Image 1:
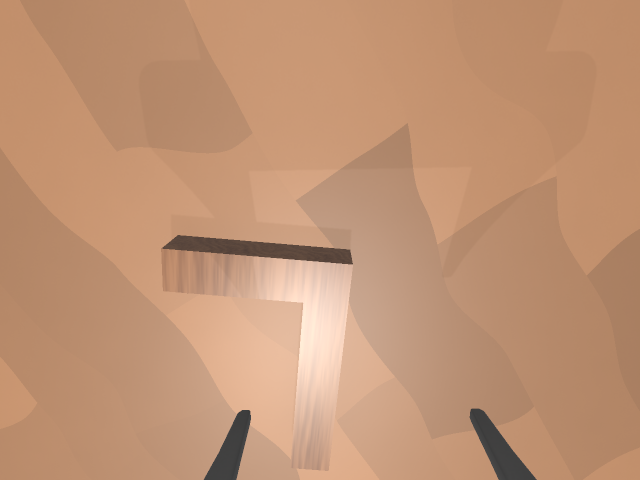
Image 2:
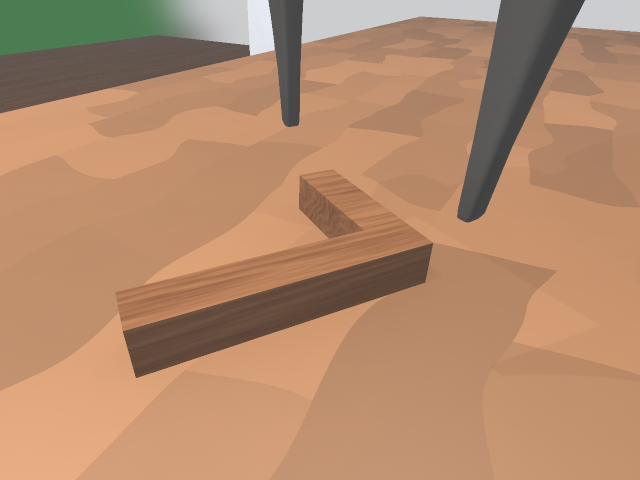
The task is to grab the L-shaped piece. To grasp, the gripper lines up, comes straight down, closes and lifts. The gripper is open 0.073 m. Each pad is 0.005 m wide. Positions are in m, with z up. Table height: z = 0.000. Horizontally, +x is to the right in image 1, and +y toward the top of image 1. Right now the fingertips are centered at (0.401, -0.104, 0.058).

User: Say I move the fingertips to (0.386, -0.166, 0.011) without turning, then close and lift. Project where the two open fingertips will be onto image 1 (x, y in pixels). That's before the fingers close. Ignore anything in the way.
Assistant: (245, 448) and (392, 448)

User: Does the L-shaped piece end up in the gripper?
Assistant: Yes
